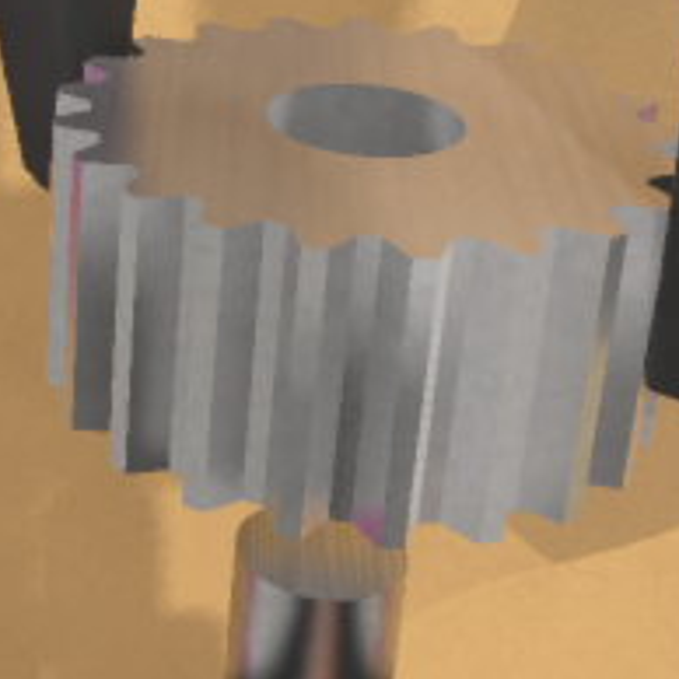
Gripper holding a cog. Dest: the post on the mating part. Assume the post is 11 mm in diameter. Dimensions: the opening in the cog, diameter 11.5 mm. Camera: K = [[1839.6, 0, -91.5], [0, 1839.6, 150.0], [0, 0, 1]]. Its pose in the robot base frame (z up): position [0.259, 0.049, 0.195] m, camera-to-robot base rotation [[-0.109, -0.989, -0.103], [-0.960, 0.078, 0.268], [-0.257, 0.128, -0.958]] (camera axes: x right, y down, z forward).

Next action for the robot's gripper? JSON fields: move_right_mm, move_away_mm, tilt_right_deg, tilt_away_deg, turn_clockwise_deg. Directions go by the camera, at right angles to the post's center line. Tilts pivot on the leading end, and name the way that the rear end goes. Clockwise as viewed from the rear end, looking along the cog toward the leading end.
{"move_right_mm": 0.0, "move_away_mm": 0.0, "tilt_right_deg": 0, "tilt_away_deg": 0, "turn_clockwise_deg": 0}
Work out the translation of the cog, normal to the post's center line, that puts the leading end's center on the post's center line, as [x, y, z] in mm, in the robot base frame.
[0.0, 0.0, 0.0]
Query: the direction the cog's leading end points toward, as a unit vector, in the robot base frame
[-0.95, 0.17, -0.26]
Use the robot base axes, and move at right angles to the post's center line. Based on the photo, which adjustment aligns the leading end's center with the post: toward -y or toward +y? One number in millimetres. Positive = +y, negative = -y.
0.0
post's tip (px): (321, 548)
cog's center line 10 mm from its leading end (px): (353, 230)
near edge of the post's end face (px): (316, 599)
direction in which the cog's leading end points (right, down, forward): [0.00, 0.92, 0.40]
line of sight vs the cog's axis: 60.5 deg
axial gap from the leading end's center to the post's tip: 12.9 mm
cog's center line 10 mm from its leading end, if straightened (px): (353, 229)
